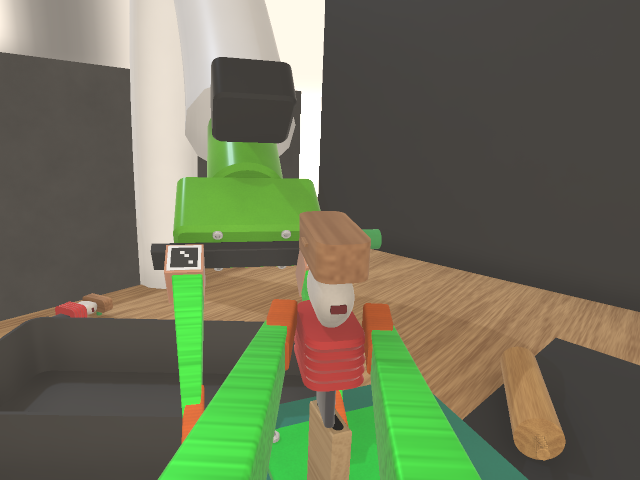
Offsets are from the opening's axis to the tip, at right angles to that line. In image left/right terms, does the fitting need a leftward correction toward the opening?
No
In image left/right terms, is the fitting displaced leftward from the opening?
Yes
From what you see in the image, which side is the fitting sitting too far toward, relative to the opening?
The left
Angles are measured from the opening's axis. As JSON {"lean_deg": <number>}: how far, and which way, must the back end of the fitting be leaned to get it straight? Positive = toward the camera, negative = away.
{"lean_deg": -4}
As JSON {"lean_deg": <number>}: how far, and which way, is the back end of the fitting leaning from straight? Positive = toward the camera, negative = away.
{"lean_deg": 4}
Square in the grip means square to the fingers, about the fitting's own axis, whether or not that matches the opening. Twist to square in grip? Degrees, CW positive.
+14°
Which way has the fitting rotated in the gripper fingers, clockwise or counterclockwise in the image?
Counterclockwise
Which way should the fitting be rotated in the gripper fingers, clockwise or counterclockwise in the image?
Clockwise
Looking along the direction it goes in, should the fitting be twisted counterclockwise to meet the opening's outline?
Yes.
